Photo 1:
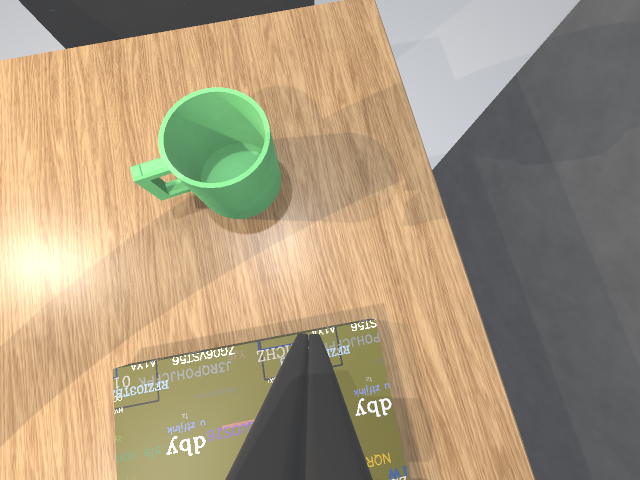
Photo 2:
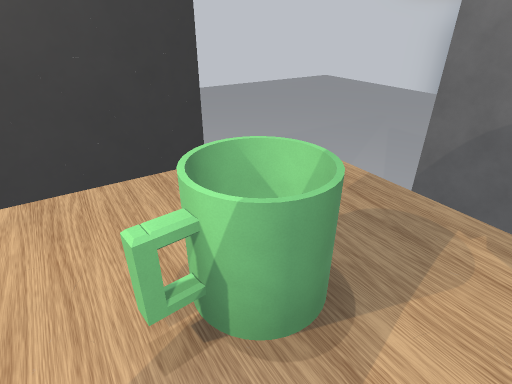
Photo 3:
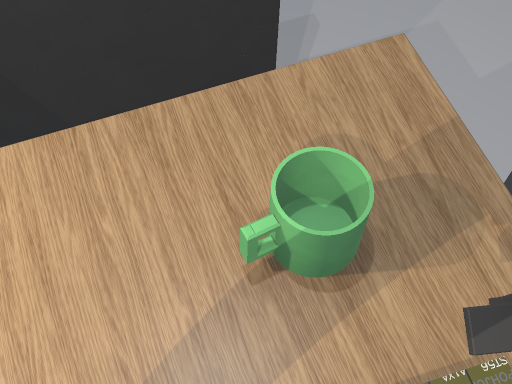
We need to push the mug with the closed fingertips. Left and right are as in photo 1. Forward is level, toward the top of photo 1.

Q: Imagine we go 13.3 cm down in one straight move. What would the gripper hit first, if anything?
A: The book
